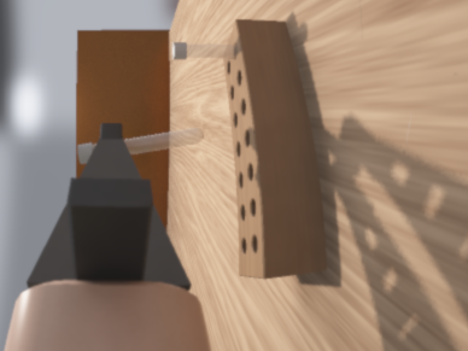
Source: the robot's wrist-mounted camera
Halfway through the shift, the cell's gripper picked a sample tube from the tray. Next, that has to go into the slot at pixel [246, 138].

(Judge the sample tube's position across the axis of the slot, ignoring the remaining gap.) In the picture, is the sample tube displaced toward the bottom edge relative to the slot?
No
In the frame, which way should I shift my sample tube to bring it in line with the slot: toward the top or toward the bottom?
bottom
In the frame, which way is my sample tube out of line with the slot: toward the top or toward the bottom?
top
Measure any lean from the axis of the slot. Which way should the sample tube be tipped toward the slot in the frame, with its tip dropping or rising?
dropping
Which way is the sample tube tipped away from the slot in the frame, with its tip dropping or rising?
rising
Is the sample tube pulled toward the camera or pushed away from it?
pushed
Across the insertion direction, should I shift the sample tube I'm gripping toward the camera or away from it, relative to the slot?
I should shift it toward the camera.
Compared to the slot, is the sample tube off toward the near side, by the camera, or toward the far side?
Toward the far side, 5.9 mm.
